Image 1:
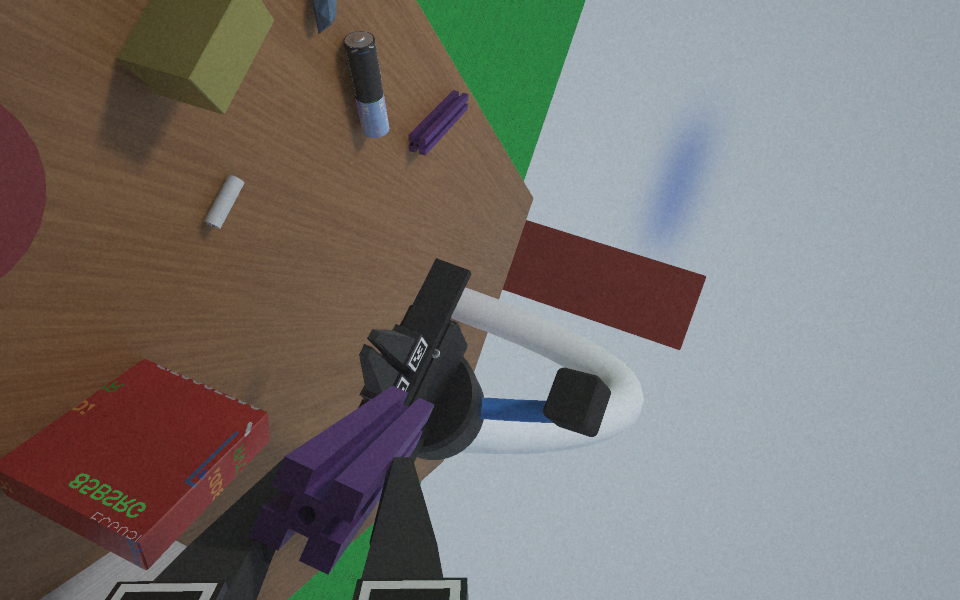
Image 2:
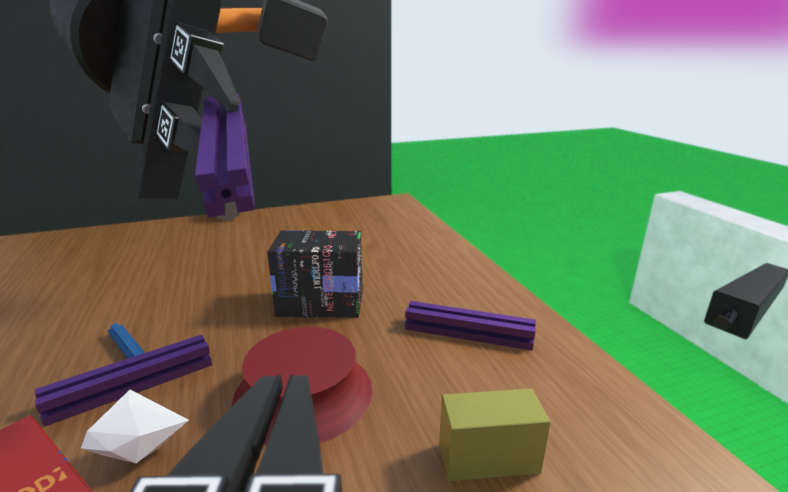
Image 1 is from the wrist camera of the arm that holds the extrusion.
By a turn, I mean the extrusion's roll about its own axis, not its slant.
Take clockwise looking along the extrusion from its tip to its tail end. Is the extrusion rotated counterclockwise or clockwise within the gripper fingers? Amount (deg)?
Counterclockwise, 25 degrees
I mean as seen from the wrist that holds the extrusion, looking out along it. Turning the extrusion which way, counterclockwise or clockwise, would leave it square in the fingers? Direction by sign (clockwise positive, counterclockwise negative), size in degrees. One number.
-25
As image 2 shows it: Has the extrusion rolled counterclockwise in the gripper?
Yes
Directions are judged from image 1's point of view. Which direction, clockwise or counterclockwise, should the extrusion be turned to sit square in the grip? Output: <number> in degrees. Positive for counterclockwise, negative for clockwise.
25
